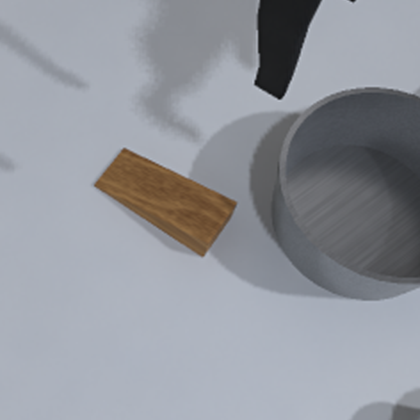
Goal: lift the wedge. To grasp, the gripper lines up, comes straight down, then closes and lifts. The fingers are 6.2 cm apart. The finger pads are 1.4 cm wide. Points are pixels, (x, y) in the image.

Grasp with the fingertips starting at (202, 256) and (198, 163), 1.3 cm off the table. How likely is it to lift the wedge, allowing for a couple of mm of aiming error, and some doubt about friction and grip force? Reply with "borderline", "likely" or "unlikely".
borderline
